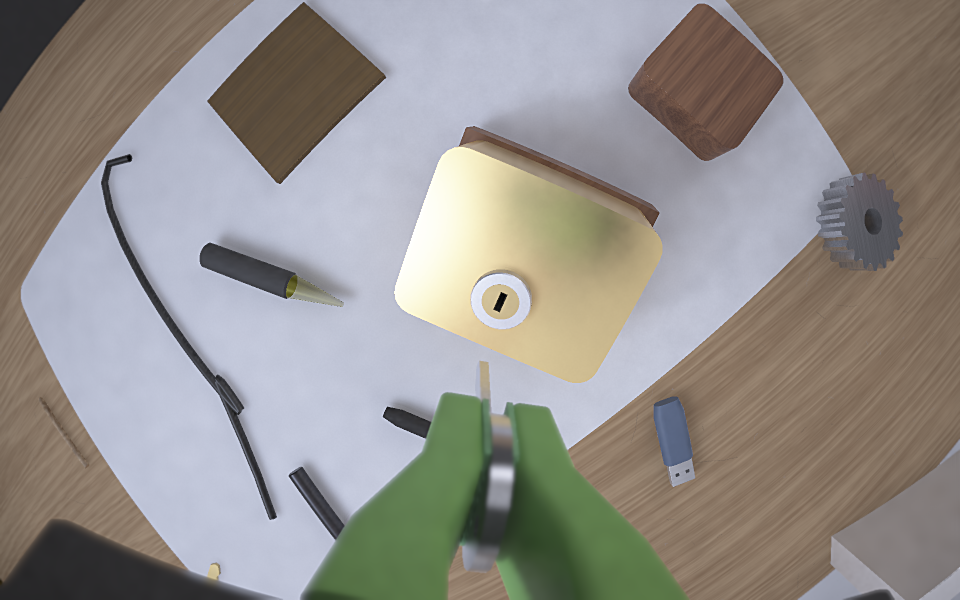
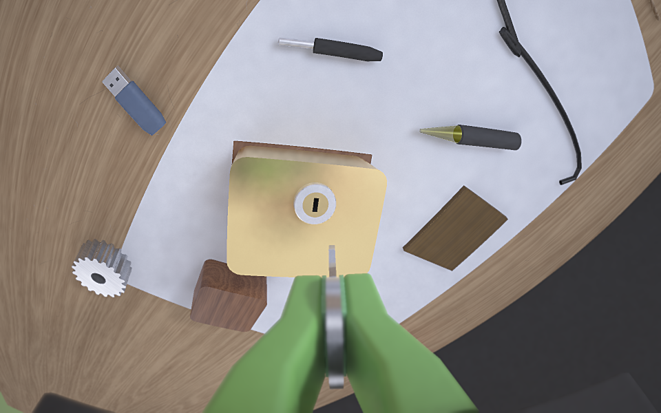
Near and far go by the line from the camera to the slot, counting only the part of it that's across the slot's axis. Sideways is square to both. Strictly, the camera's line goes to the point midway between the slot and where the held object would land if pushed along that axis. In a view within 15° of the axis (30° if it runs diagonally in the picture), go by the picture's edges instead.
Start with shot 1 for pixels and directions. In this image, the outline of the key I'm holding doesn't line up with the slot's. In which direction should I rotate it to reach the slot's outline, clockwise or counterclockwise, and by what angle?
Clockwise, 10°.
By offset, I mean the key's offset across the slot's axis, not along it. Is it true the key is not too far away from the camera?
Yes
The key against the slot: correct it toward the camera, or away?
away
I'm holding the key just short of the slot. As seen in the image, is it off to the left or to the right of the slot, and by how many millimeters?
To the right, 1.0 mm
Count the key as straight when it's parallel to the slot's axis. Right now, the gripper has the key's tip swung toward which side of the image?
Left
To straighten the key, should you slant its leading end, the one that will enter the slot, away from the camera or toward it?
toward
